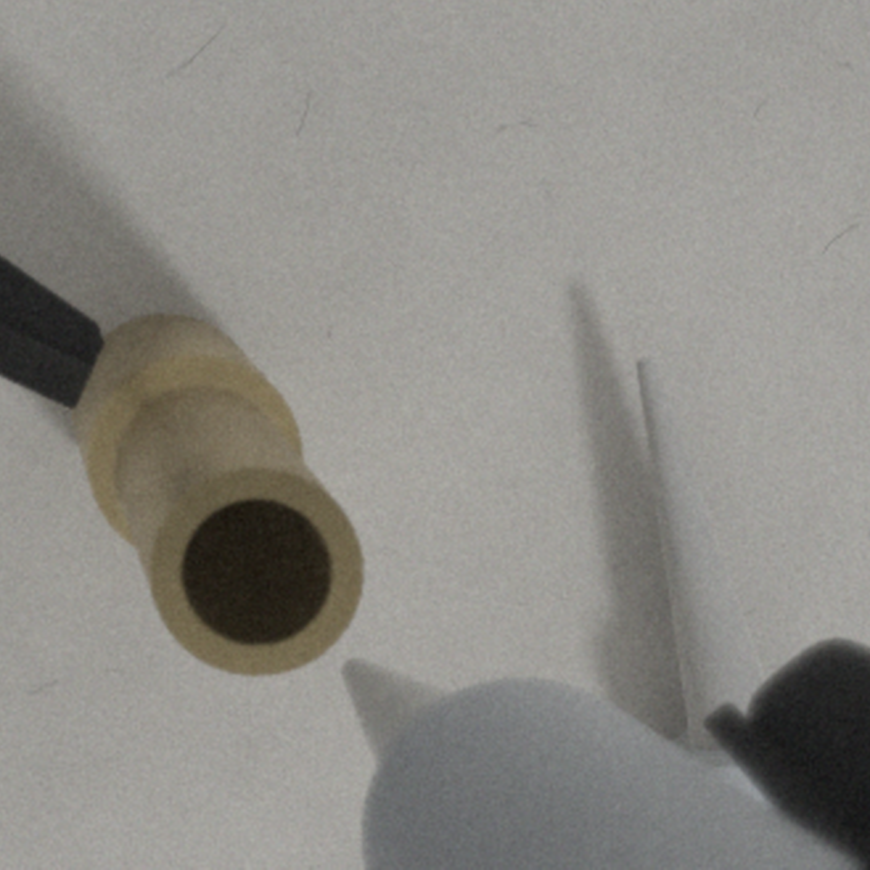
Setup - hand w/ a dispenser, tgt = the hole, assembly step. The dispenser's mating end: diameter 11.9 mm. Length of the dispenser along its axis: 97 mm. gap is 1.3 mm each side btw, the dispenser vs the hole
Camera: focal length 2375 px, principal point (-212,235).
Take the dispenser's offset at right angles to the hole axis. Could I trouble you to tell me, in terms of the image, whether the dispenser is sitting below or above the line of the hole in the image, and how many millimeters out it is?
Above, 2 mm

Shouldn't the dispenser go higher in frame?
No

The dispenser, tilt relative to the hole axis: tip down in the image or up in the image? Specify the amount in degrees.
5.5° down

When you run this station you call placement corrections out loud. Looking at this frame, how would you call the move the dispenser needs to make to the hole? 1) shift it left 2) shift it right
1

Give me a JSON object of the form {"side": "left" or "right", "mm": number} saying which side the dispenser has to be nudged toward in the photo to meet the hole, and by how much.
{"side": "left", "mm": 2}
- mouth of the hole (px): (256,572)
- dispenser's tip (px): (357,673)
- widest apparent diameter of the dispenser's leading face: 31 px
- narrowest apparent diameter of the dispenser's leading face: 30 px
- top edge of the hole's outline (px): (257,498)
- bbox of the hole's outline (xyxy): [181, 498, 332, 645]
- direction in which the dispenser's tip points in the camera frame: [0.07, 0.01, 1.00]

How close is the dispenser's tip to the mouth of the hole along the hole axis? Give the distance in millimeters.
Can't tell exactly when looking along the axis: about 34 to 59 mm. A look from the side would settle it.
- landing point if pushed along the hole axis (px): (282,552)
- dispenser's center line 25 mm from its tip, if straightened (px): (418,771)
